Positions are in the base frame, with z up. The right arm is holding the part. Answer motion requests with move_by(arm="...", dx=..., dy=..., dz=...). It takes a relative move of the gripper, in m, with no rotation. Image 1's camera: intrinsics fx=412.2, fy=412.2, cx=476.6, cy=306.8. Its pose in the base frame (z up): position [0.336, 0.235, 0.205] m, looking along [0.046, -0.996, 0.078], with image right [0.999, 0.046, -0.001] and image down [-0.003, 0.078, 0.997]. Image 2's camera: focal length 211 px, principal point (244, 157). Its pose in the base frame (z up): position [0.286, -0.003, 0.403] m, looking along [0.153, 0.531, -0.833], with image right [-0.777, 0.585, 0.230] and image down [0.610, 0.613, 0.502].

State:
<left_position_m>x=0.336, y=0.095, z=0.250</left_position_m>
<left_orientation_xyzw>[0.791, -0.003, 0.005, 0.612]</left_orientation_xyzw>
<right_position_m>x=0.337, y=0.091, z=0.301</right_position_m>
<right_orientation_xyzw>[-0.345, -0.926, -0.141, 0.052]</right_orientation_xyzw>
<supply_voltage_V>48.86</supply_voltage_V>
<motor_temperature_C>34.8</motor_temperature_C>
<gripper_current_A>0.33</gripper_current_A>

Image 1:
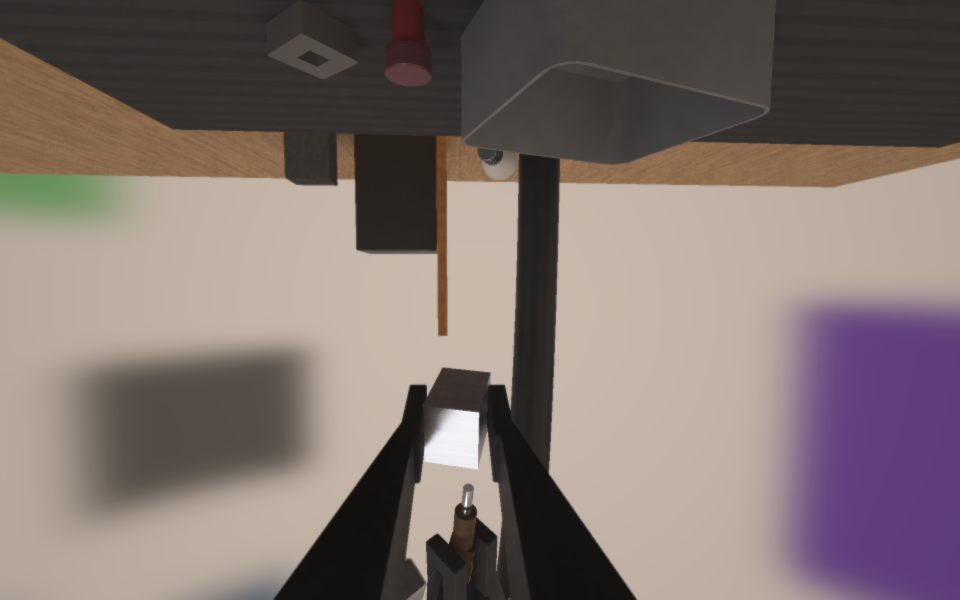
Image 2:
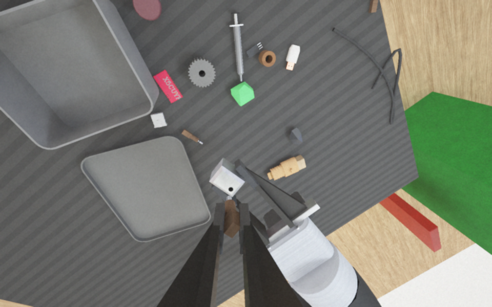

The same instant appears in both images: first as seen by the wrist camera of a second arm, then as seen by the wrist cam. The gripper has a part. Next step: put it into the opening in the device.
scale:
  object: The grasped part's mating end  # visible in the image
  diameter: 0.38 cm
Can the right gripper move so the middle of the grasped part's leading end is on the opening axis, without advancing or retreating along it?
move_by(arm="right", dx=-0.002, dy=0.000, dz=0.000)

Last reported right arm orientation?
[-0.345, -0.926, -0.141, 0.052]
